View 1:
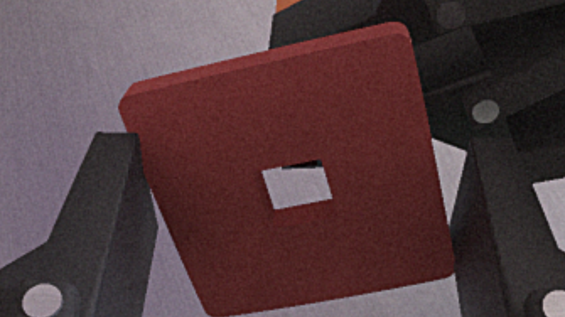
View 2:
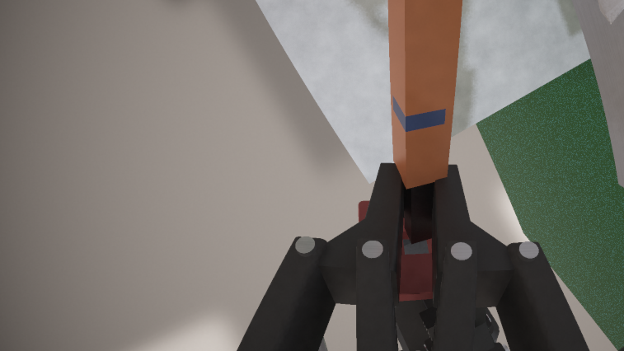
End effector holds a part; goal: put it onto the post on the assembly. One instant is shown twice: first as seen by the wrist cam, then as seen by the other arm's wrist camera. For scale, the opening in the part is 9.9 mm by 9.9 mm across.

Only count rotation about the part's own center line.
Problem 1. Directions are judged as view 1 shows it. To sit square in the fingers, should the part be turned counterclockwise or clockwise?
Clockwise
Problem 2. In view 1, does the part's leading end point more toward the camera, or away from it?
Away
